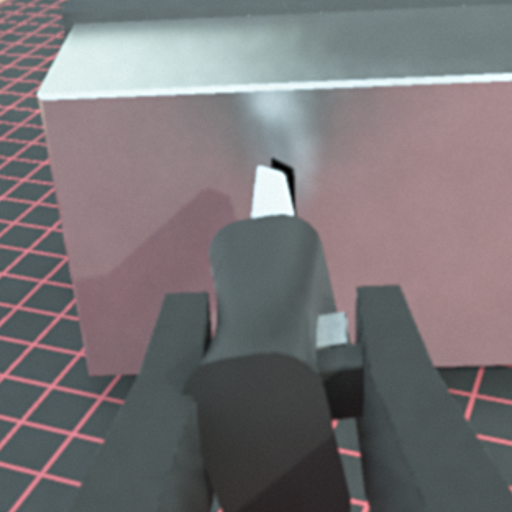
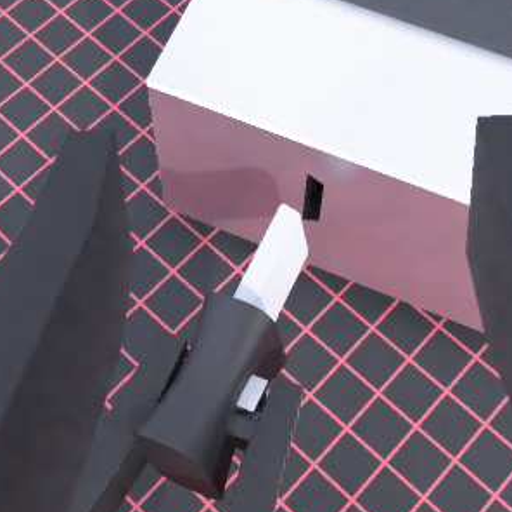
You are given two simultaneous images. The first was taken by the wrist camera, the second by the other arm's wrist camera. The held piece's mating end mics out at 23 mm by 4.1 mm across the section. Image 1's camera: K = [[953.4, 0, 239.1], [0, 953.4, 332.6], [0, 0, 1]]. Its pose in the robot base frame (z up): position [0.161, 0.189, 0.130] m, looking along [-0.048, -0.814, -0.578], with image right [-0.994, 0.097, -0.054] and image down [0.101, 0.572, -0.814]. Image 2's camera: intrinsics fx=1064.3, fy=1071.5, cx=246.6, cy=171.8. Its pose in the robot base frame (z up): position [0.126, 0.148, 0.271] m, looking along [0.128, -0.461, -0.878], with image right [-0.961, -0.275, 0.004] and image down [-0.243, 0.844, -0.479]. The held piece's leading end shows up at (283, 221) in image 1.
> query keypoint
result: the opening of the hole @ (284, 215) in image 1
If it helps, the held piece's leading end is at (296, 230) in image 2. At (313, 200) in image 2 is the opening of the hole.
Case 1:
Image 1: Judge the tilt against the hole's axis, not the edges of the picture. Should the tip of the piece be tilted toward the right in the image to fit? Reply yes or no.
no
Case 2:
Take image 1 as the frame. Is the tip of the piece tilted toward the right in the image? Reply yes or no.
yes
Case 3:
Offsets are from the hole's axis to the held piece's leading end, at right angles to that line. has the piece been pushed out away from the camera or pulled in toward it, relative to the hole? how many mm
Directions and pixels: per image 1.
pulled in toward the camera, 5 mm
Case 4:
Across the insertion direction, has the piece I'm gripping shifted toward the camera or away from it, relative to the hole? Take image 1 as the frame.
It has shifted toward the camera.
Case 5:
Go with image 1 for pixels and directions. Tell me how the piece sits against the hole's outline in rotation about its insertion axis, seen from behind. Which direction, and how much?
Counterclockwise, 11 degrees
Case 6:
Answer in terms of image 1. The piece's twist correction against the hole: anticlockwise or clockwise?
The twist correction is clockwise.
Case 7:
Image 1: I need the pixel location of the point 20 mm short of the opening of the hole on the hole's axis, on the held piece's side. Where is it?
(285, 271)
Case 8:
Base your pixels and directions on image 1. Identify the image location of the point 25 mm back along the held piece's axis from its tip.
(279, 299)
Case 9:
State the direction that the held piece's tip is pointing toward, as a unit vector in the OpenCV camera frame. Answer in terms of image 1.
[0.07, -0.58, 0.82]
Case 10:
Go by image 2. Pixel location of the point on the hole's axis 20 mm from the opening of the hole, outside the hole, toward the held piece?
(281, 271)
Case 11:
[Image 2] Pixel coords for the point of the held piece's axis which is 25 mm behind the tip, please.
(249, 323)
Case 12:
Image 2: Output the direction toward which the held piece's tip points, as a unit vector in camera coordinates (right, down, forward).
[0.43, -0.79, 0.44]
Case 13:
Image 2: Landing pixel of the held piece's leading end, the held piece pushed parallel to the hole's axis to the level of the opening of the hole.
(314, 191)
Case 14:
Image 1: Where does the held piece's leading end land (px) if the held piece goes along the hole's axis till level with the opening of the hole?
(283, 191)
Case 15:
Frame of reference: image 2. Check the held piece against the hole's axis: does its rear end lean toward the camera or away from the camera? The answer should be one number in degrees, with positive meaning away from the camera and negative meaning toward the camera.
0
